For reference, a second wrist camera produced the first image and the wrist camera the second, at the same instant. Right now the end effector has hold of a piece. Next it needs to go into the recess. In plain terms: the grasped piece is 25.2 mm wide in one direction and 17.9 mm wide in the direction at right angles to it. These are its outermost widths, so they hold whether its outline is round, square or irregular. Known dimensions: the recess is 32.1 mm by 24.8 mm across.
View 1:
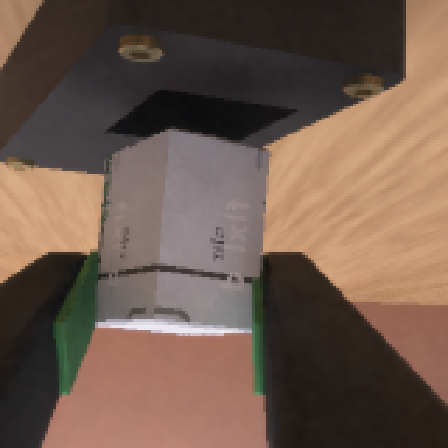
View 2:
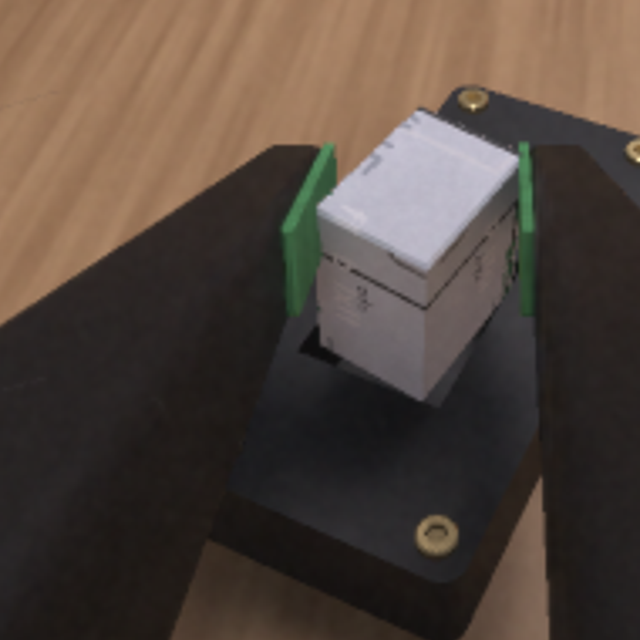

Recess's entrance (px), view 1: (196, 122)
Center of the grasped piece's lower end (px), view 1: (184, 151)
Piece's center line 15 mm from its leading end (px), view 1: (177, 239)
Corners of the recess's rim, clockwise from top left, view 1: (103, 132), (159, 88), (300, 110), (225, 148)
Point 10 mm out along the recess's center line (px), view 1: (194, 177)
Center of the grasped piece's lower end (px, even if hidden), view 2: (418, 317)
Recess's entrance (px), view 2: (414, 305)
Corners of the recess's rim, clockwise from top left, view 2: (393, 218), (523, 263), (439, 408), (296, 351)
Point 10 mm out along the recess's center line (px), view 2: (413, 264)
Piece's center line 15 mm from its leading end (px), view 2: (420, 252)
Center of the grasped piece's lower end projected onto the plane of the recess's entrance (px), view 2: (419, 347)
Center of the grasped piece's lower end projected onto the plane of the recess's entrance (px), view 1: (186, 109)

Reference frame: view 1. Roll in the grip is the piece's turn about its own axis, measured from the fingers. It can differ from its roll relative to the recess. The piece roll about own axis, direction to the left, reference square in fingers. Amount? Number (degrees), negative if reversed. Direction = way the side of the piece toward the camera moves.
-31

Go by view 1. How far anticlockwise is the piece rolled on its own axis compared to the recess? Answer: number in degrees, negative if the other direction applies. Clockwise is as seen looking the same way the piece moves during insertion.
-7

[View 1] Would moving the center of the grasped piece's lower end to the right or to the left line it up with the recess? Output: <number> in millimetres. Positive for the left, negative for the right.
-2

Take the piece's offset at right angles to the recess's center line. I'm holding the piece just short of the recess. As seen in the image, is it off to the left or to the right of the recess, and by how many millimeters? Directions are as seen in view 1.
To the left, 2 mm

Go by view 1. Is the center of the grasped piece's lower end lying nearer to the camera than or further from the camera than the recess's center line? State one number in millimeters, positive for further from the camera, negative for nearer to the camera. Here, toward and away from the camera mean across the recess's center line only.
-8

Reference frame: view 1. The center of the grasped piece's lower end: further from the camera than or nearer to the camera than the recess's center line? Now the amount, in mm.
8 mm nearer

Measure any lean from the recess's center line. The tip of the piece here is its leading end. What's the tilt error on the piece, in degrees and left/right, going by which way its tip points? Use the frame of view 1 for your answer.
3° right

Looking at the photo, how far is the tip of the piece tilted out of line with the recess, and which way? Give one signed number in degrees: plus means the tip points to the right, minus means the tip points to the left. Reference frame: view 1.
3°
